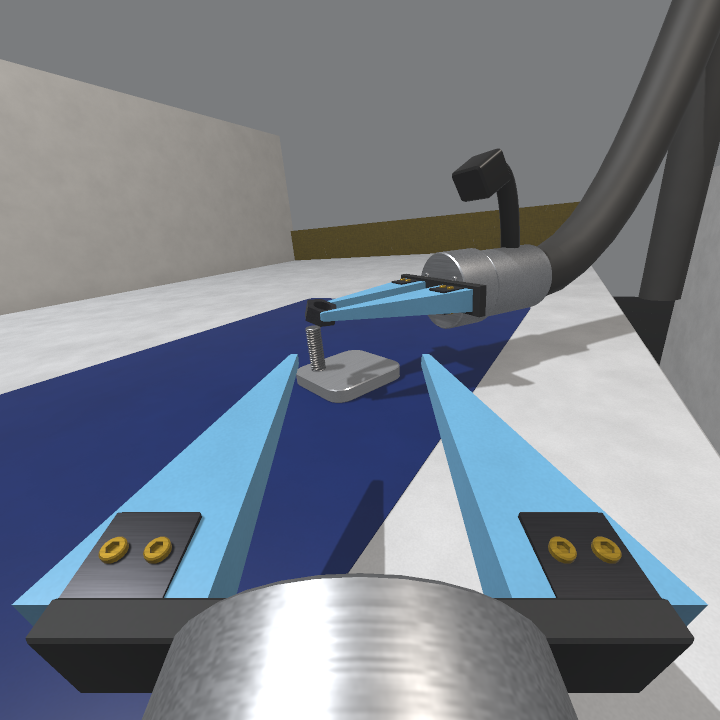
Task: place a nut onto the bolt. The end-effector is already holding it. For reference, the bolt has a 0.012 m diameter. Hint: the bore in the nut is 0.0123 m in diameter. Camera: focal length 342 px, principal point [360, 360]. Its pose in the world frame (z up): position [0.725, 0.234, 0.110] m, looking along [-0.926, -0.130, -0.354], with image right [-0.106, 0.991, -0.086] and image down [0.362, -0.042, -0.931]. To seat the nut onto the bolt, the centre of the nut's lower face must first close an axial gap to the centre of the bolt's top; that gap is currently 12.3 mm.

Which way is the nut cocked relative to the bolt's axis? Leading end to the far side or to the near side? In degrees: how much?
far side, 13.8 deg
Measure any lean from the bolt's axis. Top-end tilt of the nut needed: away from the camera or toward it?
The top end needs tilting 13.8° away from the camera.
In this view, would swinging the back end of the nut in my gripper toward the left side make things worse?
No
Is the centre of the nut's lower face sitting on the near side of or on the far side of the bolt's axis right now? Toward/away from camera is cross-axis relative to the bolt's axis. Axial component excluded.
near side
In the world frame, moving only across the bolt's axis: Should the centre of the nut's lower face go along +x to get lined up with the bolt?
no
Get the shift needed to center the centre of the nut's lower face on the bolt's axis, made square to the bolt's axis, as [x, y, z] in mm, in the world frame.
[-26.8, -12.8, 0.0]
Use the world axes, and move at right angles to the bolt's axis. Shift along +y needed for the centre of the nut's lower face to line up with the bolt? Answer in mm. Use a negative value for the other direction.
-12.8
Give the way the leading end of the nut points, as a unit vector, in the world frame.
[-0.14, -0.34, -0.93]
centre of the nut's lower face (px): [319, 319]
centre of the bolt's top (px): [312, 327]
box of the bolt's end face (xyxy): [305, 325, 320, 329]
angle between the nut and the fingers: 76.9 deg
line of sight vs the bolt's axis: 75.5 deg
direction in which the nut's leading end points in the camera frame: [-0.24, 0.83, 0.51]
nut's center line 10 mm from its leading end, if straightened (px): [317, 304]
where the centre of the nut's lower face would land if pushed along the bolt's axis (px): [321, 337]
